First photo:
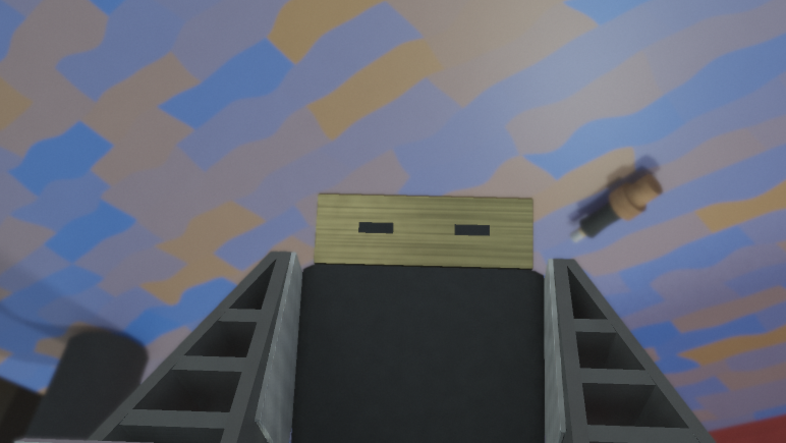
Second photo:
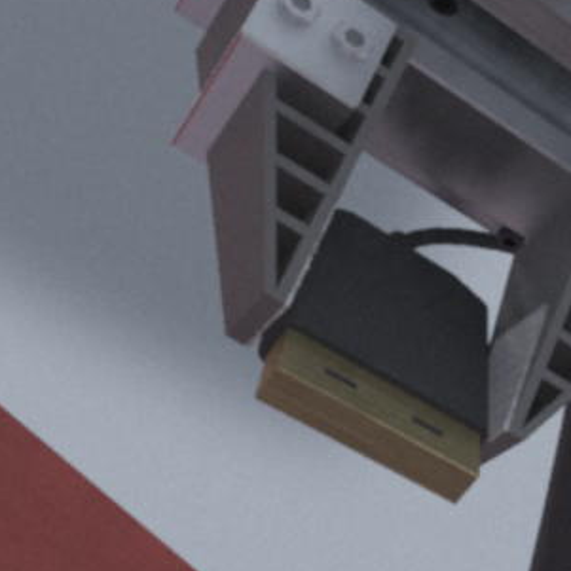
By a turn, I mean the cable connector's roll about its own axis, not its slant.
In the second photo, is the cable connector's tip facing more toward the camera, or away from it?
toward
